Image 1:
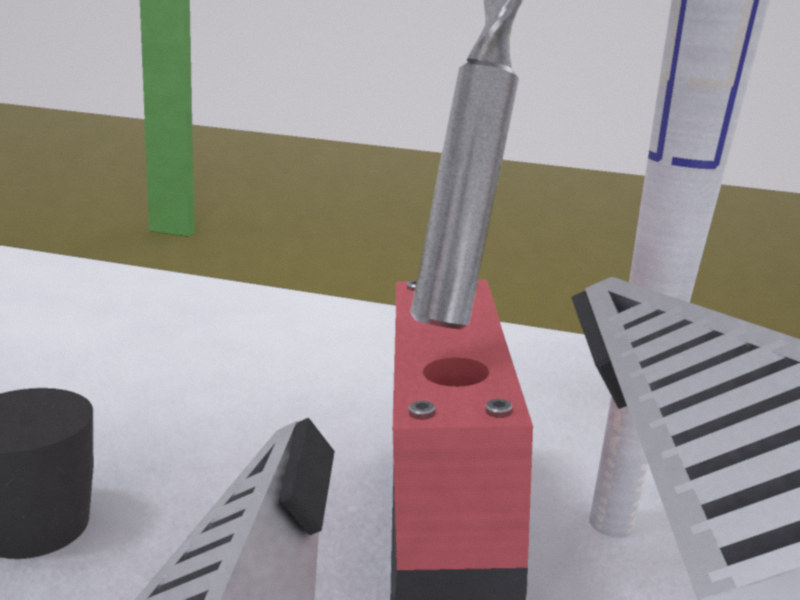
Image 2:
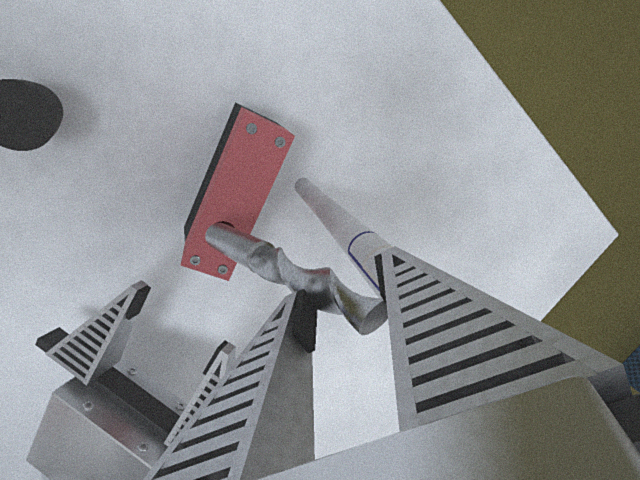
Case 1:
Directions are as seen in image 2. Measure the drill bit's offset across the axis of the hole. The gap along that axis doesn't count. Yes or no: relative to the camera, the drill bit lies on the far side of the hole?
No

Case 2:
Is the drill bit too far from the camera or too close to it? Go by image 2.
Too close to the camera, by 3 mm.

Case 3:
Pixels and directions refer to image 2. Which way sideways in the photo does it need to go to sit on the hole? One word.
right

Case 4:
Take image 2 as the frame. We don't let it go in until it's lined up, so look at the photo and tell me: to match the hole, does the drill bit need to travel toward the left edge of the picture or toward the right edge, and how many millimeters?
Toward the right edge, 2 mm

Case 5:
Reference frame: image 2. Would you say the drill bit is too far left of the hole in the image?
Yes

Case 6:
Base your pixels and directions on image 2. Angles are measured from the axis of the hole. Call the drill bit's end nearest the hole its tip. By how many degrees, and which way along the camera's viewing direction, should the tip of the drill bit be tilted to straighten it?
11° toward the camera

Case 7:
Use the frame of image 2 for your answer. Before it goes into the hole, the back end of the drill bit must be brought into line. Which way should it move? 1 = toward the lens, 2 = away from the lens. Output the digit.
2

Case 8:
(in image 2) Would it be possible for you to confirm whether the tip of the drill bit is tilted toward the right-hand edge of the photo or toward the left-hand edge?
It is tilted toward the left-hand edge.

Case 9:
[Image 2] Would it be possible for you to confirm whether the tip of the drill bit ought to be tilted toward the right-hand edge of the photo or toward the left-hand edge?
It ought to be tilted toward the right-hand edge.
